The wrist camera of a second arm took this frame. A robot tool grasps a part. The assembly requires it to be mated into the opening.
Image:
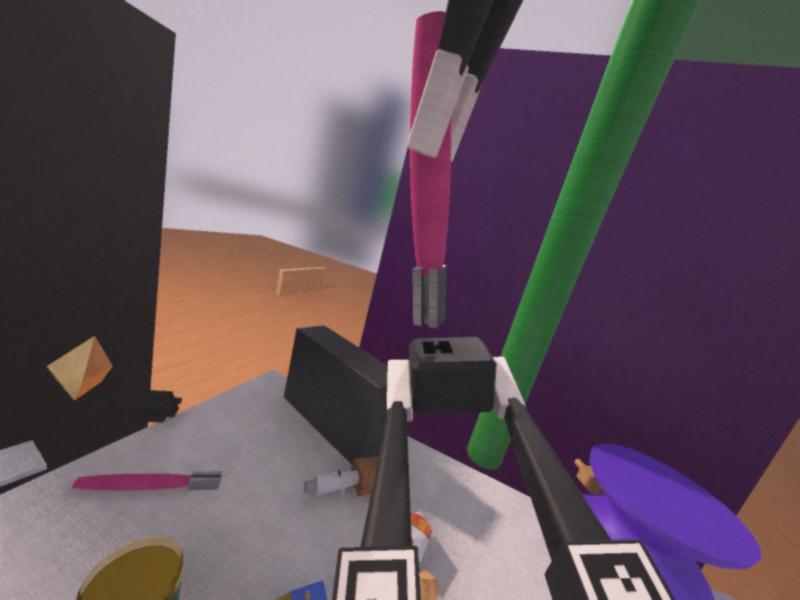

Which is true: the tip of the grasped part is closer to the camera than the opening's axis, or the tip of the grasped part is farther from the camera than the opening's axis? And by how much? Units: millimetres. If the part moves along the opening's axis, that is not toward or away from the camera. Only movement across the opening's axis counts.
farther, 3.5 mm
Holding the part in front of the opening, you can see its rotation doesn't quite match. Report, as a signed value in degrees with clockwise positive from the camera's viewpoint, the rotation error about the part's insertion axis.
+27 degrees
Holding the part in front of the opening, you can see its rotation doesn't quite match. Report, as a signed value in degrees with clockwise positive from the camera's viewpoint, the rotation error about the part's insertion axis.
+27 degrees
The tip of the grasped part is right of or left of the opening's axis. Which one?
left
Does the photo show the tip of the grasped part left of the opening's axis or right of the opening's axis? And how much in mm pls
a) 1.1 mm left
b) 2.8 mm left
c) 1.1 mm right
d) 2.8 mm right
b
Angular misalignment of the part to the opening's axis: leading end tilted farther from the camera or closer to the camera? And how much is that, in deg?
0°
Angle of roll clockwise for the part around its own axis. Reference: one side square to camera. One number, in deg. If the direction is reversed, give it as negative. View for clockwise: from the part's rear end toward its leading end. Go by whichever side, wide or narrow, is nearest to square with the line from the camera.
22
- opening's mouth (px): (437, 347)
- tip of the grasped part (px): (429, 322)
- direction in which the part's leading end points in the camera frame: [0.03, 0.95, 0.30]
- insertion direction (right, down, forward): [0.03, 0.95, 0.30]
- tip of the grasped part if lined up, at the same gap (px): (437, 326)
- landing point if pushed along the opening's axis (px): (429, 342)
